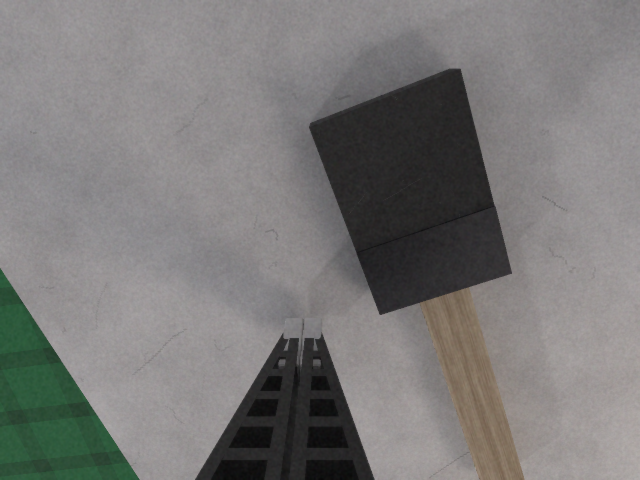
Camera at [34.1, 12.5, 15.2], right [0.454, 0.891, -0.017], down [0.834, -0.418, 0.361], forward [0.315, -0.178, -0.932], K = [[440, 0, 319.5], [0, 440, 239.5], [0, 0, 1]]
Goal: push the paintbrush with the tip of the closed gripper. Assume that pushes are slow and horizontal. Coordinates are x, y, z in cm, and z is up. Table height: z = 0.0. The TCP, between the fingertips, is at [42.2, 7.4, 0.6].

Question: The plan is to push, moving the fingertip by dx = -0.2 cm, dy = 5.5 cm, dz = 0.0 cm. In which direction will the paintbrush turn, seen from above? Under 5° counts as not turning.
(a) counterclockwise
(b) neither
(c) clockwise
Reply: c

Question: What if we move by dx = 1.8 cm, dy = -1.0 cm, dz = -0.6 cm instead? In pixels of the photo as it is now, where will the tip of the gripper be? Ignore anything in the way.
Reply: [303, 366]

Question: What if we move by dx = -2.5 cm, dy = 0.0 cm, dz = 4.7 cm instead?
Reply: [252, 359]
